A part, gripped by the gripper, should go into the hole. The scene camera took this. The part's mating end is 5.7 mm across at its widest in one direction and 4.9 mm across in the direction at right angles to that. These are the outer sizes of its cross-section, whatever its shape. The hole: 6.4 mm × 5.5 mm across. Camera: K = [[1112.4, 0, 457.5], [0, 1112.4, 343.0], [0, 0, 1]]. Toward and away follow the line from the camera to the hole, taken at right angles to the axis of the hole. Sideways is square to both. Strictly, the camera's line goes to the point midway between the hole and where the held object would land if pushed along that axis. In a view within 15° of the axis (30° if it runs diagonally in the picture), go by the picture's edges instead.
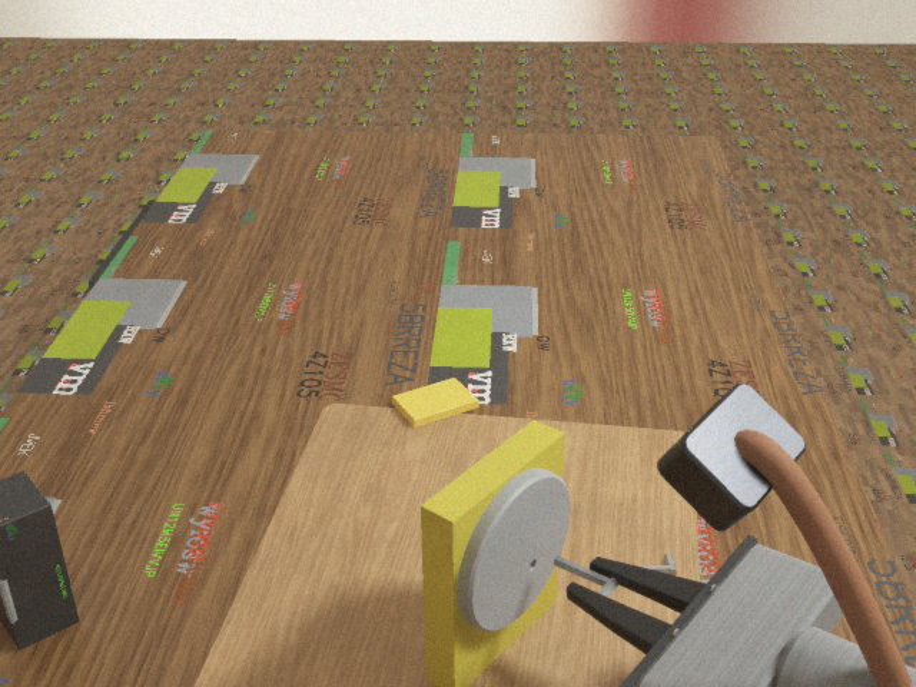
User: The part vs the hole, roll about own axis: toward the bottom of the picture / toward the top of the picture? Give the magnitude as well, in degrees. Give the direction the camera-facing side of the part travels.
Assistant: Can't tell exactly from this view: probably between 42 degrees up and 20 degrees down. I'd look again from closer, or from another side.
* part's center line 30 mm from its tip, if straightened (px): (604, 585)
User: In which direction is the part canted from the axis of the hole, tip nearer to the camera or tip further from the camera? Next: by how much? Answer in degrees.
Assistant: further, 6 degrees
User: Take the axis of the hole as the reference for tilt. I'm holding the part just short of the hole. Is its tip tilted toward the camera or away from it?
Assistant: Away from the camera.
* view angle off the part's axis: 60 degrees
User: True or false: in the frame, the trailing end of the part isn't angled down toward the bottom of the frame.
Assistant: True
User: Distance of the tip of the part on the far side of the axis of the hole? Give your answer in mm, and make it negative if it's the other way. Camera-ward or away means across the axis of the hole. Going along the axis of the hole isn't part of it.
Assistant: 2
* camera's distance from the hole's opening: 60.5 cm
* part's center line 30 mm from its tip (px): (603, 581)
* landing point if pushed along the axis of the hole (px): (540, 552)
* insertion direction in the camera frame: [-0.78, -0.31, 0.55]
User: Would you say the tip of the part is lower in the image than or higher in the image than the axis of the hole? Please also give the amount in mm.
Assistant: higher, 8 mm
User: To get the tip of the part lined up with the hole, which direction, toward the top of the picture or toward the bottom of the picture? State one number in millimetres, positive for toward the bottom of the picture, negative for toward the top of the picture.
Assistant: 8
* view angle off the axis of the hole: 65 degrees
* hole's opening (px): (532, 565)
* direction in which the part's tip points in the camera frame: [-0.75, -0.24, 0.62]
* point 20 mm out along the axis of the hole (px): (563, 581)
